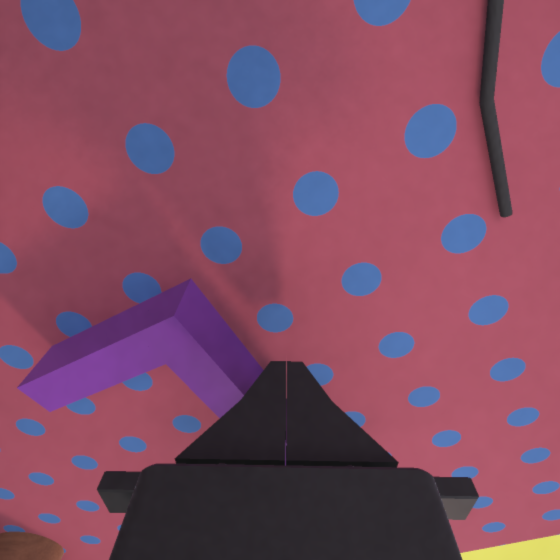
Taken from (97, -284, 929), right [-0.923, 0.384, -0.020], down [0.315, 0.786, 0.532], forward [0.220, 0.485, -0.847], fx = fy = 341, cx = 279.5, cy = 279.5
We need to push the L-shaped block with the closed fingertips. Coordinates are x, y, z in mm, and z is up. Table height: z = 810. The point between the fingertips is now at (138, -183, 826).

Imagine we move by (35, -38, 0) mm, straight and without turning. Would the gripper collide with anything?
Yes.
